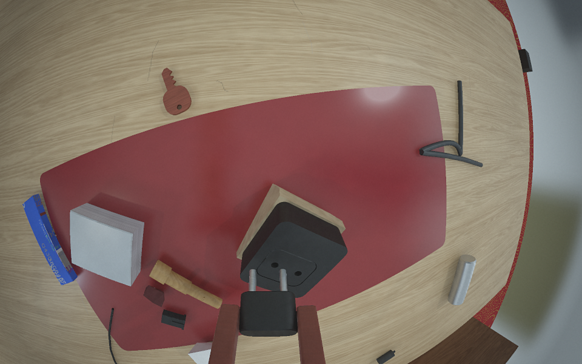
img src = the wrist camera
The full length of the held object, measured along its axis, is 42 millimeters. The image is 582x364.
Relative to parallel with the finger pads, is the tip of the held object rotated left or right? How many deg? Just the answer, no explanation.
1 degree left

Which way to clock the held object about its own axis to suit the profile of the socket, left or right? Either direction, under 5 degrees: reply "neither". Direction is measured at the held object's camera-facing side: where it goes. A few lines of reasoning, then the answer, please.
Across its tip, its midline runs from (249, 270) to (285, 269)
Matched to the socket, that would run from (251, 265) to (283, 274)
So it's rolled about 31° left
Answer: right

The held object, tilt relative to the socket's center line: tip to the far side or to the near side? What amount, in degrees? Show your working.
If it were straight, the held object would be seen about 48° from end-on
It's seen about 60° from end-on
Its back end leans 60 - 48 = 12° to the far side, so its tip points to the near side
Answer: 12 degrees to the near side

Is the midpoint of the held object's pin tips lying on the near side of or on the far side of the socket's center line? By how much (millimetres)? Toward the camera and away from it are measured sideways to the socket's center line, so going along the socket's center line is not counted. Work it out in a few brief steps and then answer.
Tip at (267, 270), socket at (286, 269)
Gap along the axis ≈ 7.4 mm
Pushed straight in, it lands at (267, 262)
Its miss has a component of 8.3 px to the near side
Scale that way ≈ 0.99 px/mm
Offset = 8.3 / 0.99 = 8.4 mm
Answer: 8.4 mm to the near side

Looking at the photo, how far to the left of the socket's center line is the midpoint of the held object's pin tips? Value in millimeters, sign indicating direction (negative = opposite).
12.5

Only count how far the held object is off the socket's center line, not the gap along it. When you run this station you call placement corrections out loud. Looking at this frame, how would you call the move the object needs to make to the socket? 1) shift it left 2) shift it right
2
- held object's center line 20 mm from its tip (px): (267, 298)
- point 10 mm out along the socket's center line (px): (287, 280)
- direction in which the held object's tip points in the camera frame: [-0.06, -0.62, 0.78]
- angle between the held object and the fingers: 18 degrees
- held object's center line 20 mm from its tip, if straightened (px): (268, 295)
